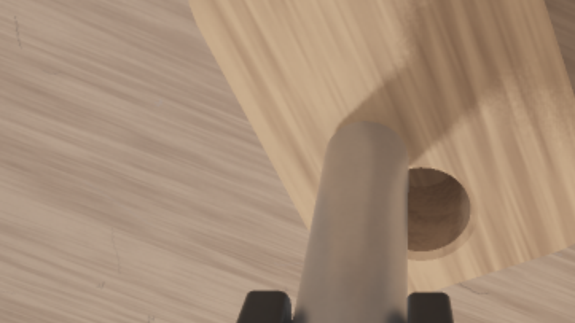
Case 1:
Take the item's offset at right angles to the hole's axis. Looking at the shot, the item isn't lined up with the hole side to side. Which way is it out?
Left
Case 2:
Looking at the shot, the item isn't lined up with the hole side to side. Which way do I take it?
Right
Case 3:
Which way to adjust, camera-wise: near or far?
Far.
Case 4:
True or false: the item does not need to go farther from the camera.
False
